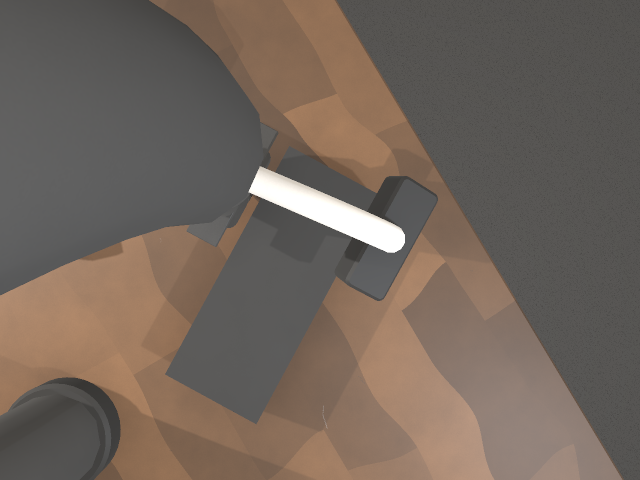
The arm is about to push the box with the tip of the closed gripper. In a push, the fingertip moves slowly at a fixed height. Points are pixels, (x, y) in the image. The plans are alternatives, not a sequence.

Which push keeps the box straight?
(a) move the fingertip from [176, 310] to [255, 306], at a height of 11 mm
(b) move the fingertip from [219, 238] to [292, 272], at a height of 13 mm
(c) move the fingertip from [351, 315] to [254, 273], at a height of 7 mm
(c)

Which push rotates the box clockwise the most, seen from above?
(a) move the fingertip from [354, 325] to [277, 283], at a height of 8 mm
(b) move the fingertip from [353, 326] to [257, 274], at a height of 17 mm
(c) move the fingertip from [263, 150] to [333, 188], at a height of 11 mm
(c)

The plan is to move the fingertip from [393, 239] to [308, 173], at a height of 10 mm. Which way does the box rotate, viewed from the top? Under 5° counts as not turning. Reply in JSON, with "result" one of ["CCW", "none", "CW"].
{"result": "CCW"}

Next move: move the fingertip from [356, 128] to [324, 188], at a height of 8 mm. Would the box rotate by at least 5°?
No.

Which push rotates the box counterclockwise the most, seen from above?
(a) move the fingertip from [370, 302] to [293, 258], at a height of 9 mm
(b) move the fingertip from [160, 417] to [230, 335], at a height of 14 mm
(a)
